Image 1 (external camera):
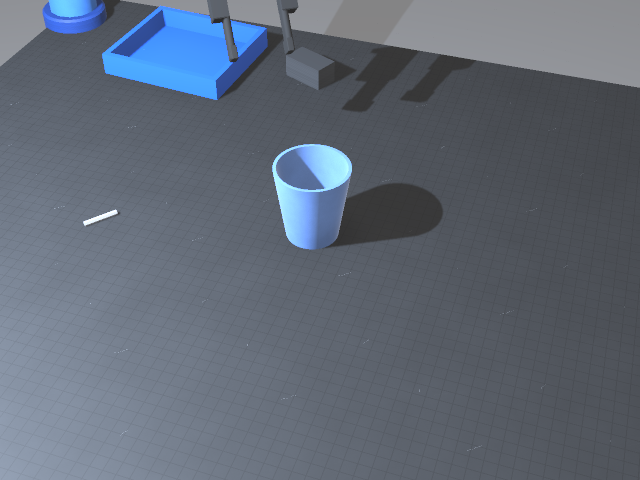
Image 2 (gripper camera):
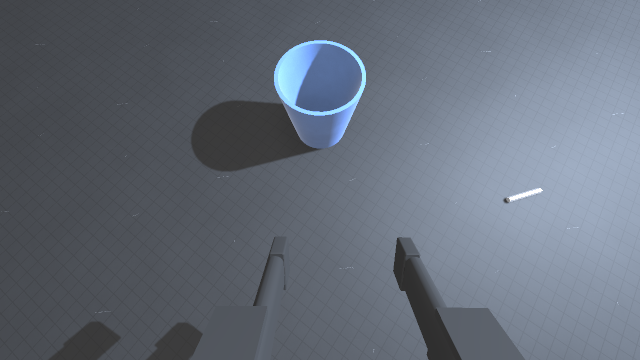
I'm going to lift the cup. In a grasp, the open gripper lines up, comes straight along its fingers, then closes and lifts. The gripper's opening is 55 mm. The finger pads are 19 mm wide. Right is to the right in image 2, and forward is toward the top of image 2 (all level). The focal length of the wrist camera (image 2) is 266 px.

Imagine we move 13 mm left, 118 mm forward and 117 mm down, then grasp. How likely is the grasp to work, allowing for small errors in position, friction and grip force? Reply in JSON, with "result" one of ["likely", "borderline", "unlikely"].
{"result": "unlikely"}

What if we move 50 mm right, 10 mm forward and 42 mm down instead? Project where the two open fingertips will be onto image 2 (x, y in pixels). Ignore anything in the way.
(369, 243) and (450, 243)
